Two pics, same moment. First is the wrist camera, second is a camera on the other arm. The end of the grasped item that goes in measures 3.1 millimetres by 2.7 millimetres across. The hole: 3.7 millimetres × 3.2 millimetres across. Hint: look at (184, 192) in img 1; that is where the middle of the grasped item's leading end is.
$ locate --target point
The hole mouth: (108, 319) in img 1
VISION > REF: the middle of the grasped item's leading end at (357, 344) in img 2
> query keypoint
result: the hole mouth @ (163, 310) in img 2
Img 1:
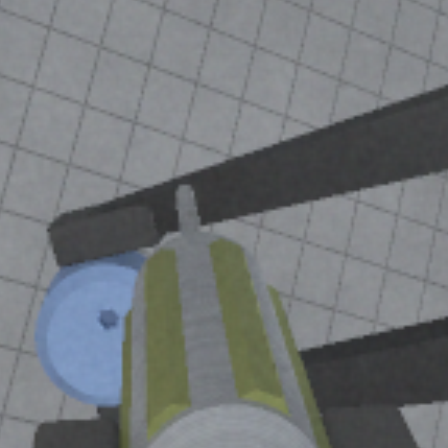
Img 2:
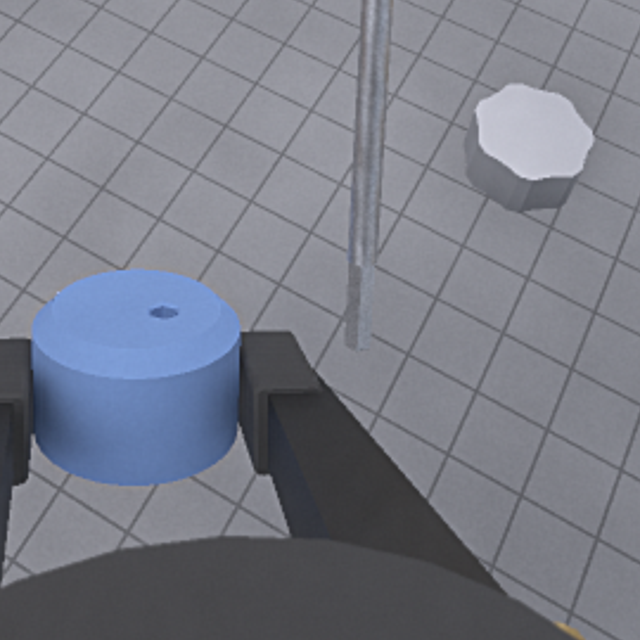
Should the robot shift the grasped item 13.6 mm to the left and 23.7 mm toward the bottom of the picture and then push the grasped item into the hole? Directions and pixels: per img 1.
No. Twist the grasped item 14 degrees anticlockwise, as seen from its rear end. Then make that move, and push it straight in.
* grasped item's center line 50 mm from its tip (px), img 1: (194, 258)
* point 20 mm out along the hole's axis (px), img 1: (101, 353)
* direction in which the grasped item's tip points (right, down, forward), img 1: [-0.08, -0.03, 1.00]
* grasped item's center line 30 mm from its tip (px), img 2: (372, 78)
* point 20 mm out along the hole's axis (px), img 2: (165, 155)
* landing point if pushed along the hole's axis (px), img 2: (355, 389)
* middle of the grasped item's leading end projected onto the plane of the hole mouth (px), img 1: (185, 186)

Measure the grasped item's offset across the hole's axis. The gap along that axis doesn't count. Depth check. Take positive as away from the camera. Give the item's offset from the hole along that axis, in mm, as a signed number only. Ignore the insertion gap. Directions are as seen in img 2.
-16.1

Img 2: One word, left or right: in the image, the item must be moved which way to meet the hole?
left
